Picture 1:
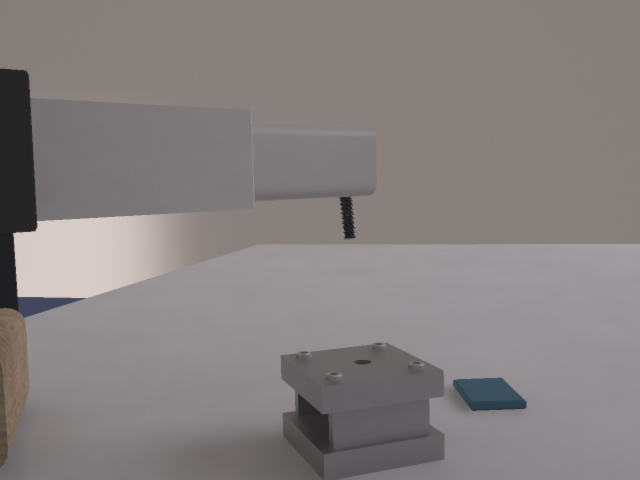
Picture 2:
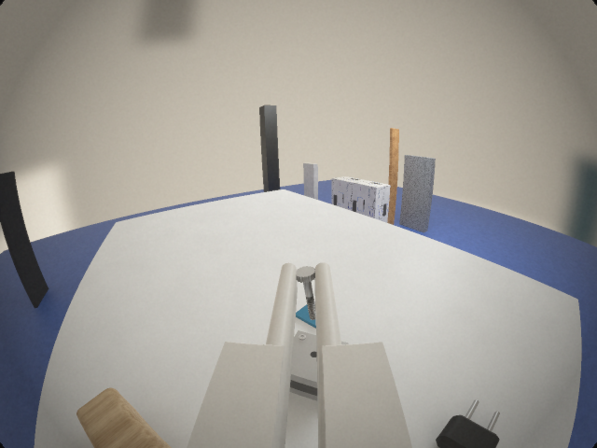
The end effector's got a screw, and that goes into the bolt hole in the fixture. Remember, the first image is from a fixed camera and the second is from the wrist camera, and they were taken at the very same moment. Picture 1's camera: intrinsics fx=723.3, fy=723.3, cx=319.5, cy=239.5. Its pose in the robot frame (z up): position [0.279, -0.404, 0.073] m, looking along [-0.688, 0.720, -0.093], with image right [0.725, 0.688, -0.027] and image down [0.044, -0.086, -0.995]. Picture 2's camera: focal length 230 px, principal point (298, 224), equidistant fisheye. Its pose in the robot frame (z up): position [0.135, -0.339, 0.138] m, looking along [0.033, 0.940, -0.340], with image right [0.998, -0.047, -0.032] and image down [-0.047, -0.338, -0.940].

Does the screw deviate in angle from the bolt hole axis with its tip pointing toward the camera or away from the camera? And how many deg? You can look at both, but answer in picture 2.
Toward, 1°
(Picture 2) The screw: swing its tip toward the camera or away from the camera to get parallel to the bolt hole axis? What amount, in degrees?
Away, 1°
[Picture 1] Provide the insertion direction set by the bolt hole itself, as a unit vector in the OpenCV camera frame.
[0.03, 1.00, 0.09]
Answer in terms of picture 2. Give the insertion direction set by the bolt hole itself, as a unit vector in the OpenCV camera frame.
[0.03, 0.94, 0.34]
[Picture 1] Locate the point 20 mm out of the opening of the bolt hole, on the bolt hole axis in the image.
(360, 293)
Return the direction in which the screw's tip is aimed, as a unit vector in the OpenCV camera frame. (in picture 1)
[0.10, 0.99, -0.02]
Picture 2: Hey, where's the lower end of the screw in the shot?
(313, 317)
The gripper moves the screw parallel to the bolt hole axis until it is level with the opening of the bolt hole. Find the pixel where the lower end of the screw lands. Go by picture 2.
(313, 358)
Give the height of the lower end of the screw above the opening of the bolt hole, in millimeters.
36 mm
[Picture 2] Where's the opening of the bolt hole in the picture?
(314, 354)
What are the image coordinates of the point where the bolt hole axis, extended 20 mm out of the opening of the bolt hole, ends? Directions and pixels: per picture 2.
(314, 333)
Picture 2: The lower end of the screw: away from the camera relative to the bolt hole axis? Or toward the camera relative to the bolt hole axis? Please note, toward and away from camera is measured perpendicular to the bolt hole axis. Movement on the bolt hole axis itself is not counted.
Toward
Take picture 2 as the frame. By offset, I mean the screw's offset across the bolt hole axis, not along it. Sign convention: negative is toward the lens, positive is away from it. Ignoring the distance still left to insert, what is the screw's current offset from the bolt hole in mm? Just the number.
-3
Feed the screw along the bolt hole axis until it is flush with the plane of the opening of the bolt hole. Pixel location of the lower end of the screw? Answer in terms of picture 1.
(352, 363)
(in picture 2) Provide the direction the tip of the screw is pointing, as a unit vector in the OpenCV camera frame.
[0.16, 0.93, 0.32]
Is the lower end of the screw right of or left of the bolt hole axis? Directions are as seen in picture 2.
Left
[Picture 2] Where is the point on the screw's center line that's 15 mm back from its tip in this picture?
(309, 295)
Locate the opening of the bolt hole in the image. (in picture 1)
(362, 362)
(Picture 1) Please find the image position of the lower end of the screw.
(350, 239)
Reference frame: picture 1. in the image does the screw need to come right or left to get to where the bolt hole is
right
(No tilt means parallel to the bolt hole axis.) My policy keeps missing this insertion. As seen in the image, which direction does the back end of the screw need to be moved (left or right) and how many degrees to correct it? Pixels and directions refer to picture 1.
Right, 5 degrees
